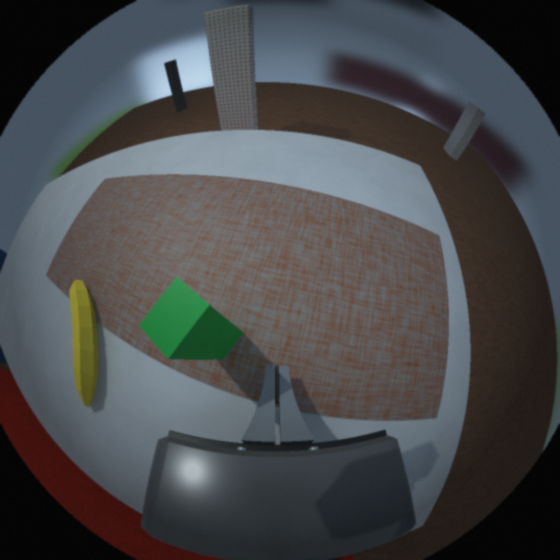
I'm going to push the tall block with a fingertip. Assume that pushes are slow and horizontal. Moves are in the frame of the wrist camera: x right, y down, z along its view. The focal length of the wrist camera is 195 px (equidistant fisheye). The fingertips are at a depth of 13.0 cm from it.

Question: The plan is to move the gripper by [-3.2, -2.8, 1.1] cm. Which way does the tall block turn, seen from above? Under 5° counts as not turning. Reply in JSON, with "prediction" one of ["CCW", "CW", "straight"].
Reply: {"prediction": "CCW"}

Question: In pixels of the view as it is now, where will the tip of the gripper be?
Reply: [234, 325]

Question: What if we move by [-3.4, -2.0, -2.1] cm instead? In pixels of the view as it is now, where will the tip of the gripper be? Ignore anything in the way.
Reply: [220, 349]

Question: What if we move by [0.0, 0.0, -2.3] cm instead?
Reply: [276, 382]

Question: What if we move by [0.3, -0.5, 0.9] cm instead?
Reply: [281, 355]
